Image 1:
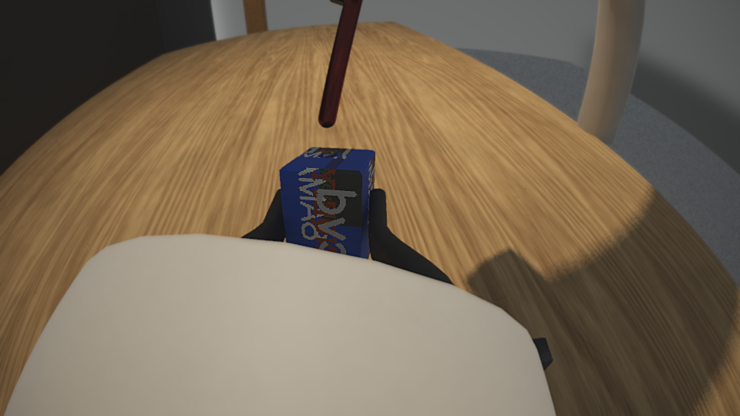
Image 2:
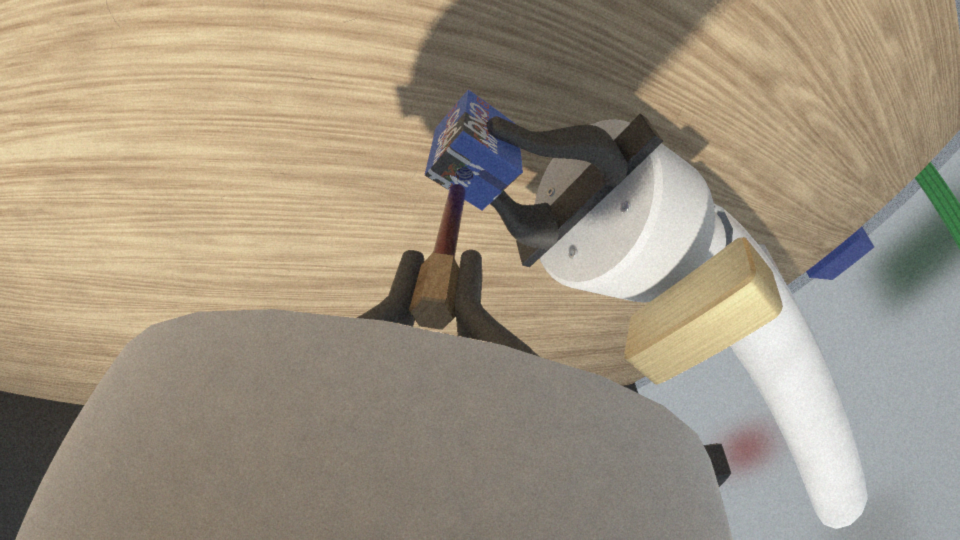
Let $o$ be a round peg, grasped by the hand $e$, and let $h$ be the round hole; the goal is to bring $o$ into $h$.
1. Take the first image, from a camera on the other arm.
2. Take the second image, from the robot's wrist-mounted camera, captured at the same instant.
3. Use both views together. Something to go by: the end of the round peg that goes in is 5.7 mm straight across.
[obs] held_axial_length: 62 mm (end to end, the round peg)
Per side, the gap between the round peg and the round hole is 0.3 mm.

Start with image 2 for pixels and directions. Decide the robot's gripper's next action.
Swing the round peg's rear end 2° to the right and 12° away from the viewer, pivoting on its tip. Shift the round peg 1.7 mm to the right. Then slide it straight in.
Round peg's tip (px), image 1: [325, 127]
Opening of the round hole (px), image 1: [327, 154]
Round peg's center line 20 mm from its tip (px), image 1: [338, 64]
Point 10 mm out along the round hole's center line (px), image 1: [327, 123]
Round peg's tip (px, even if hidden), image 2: [457, 189]
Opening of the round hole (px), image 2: [464, 175]
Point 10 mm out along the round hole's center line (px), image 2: [462, 192]
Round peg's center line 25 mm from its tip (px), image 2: [450, 225]
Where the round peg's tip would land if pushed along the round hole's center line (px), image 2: [459, 175]
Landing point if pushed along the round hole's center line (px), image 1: [325, 153]
